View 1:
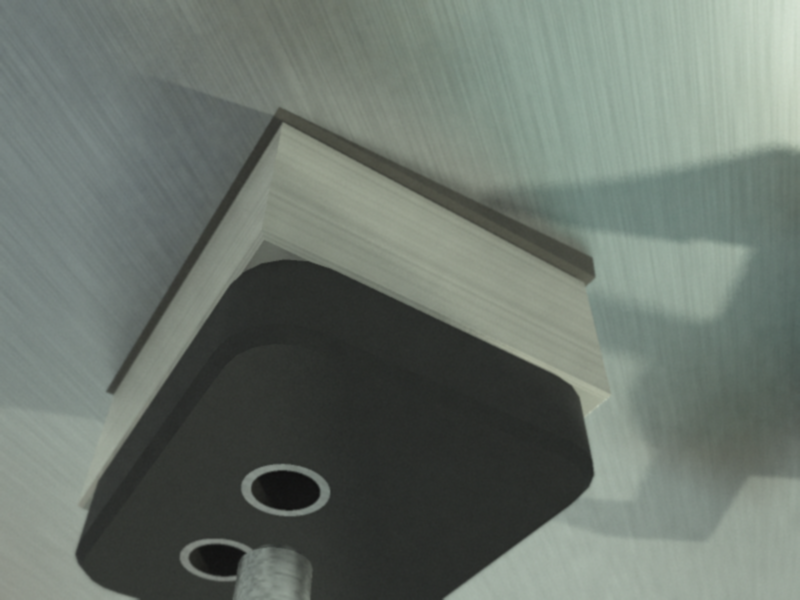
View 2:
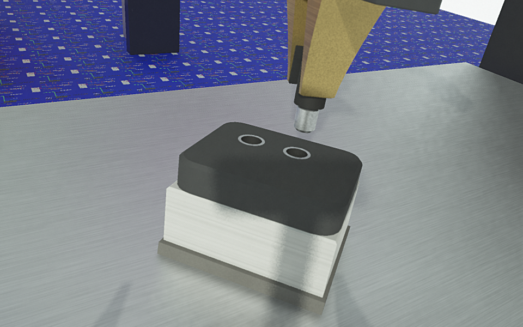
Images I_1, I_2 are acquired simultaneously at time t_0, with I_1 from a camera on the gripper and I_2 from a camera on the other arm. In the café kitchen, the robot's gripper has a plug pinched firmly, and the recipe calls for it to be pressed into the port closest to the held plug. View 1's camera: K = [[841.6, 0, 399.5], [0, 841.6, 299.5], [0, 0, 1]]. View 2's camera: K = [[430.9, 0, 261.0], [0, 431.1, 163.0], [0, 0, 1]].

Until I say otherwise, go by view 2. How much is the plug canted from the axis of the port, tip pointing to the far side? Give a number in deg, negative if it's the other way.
-0.3
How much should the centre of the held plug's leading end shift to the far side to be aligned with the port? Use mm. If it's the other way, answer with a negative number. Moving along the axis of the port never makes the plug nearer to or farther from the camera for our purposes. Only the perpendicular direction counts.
-0.4
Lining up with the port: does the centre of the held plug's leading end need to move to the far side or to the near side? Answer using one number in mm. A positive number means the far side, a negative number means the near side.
-0.4
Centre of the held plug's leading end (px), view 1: (276,557)
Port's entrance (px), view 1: (285,490)
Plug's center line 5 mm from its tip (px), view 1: (273,587)
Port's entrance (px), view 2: (296,152)
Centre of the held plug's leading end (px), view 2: (303,130)
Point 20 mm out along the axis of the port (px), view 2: (303,117)
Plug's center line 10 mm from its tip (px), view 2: (307,111)
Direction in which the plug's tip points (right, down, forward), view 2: [-0.16, 0.89, 0.43]
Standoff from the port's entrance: 13.1 mm
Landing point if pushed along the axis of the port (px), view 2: (298,153)
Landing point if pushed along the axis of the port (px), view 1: (285,486)
